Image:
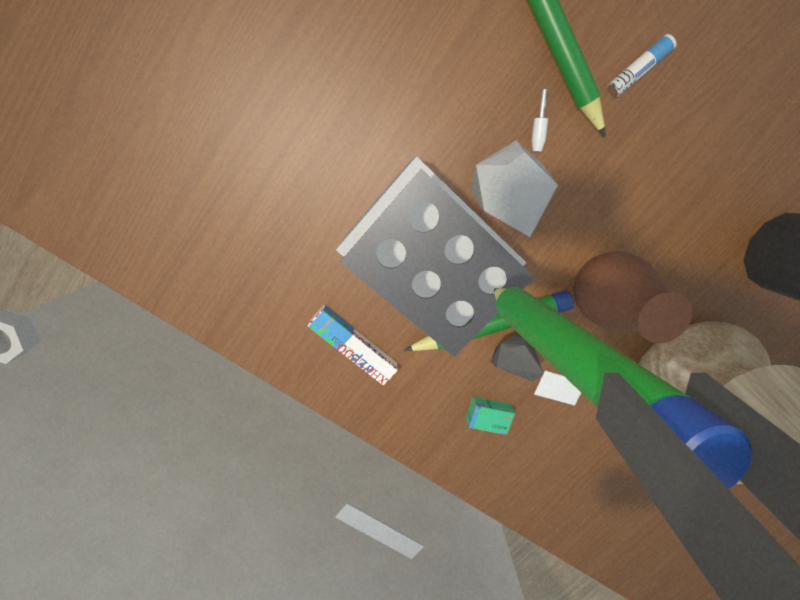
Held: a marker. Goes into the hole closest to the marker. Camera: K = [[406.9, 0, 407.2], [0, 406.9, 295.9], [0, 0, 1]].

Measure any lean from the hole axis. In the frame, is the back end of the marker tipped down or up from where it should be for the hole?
up
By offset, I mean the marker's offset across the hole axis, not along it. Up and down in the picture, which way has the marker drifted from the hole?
Up
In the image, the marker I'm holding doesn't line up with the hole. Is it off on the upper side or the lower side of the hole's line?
upper
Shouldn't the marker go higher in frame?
No
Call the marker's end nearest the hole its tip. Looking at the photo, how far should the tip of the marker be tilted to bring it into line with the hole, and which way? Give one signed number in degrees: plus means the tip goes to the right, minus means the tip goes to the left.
3°
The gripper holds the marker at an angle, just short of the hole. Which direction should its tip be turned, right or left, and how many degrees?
Right, 3 degrees
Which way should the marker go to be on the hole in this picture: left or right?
right
